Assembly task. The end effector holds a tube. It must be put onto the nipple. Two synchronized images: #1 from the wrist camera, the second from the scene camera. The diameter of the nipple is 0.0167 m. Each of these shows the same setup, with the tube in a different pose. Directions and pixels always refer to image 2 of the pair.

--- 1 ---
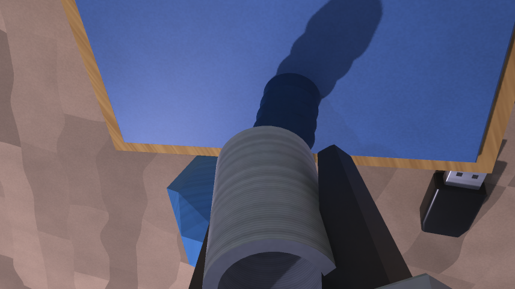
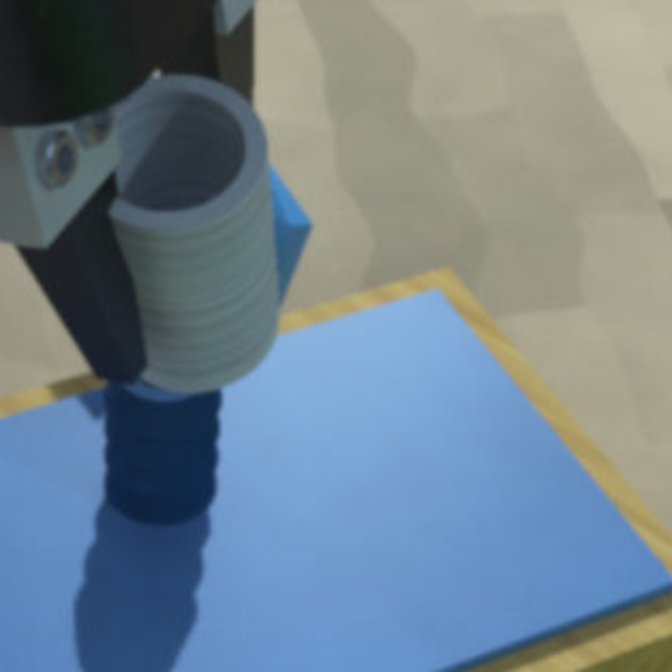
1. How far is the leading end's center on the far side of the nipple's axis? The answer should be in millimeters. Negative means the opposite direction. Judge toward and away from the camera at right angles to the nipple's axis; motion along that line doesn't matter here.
-6.2

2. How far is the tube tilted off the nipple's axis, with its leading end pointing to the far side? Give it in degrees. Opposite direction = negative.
15
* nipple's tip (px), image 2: x=163, y=367
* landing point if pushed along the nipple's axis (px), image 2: x=191, y=401

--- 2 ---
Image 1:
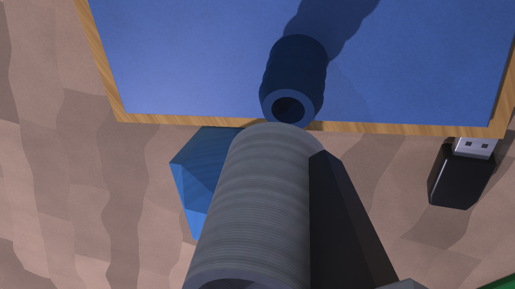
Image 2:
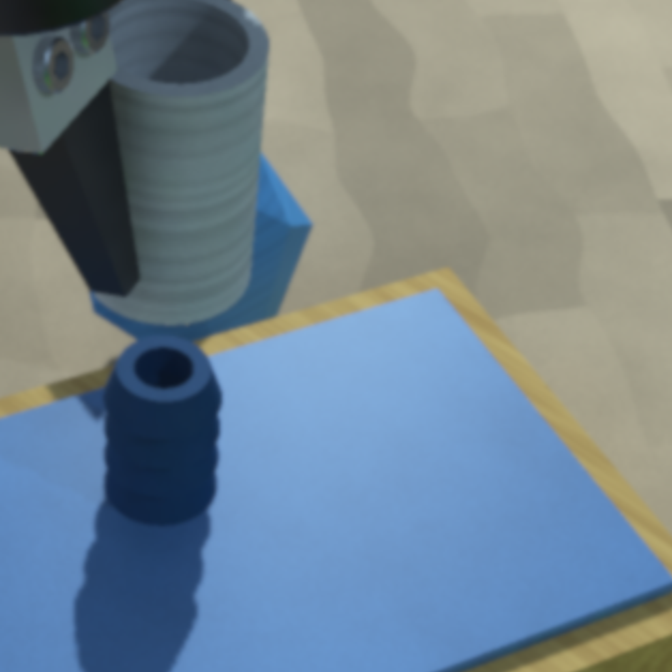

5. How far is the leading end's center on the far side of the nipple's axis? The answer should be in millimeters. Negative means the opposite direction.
-0.2

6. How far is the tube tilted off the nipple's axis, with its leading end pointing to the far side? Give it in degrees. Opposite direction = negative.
1
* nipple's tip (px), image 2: x=163, y=367
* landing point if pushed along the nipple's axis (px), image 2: x=163, y=368
